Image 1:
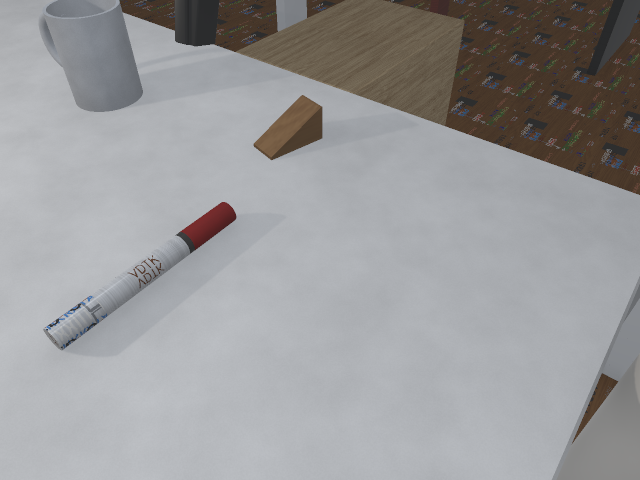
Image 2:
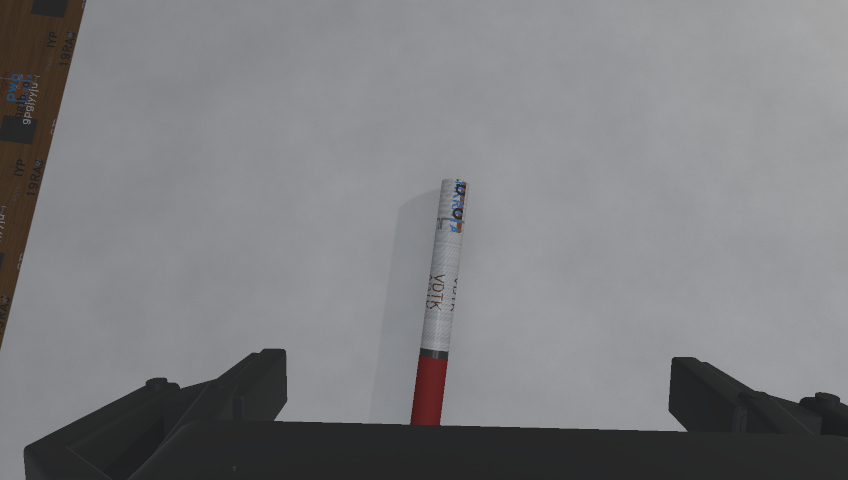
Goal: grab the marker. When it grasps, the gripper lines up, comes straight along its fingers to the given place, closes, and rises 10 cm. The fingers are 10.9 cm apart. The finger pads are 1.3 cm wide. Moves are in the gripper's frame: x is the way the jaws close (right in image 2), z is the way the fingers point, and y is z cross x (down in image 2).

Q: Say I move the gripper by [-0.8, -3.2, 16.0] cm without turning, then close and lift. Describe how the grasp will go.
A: It's held firmly, and lifts cleanly.

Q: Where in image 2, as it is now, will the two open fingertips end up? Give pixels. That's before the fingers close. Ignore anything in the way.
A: [352, 218] and [542, 220]

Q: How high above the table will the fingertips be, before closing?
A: 0.9 cm

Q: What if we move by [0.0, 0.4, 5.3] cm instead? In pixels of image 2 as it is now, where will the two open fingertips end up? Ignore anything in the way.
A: [326, 334] and [610, 340]

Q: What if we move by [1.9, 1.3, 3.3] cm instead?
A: [367, 377] and [681, 384]
